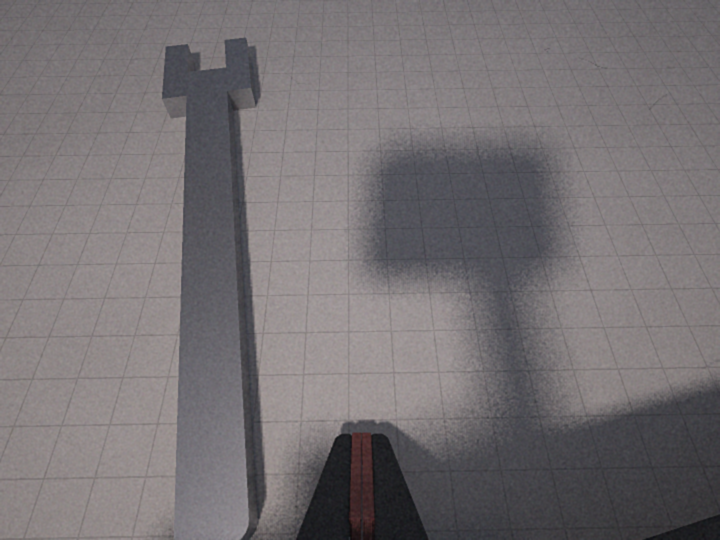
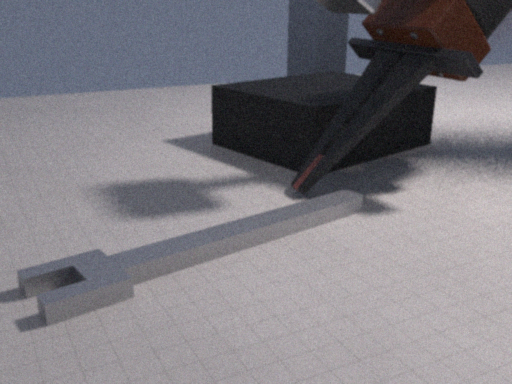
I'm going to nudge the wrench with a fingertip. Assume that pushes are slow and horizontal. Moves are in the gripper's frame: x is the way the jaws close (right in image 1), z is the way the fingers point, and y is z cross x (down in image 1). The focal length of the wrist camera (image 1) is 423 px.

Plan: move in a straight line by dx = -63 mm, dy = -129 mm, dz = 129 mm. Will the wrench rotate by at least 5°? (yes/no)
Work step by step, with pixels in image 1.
The push goes from [361, 441] to [230, 42].
In image 1, it goes mostly up.
The center of mass is at [212, 194].
The push's line passes right of the center of mass.
Pushing up, right of the center of mass, turns it counterclockwise.
Answer: yes

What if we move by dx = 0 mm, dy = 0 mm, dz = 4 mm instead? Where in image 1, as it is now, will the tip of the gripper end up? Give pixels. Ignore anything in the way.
[361, 433]
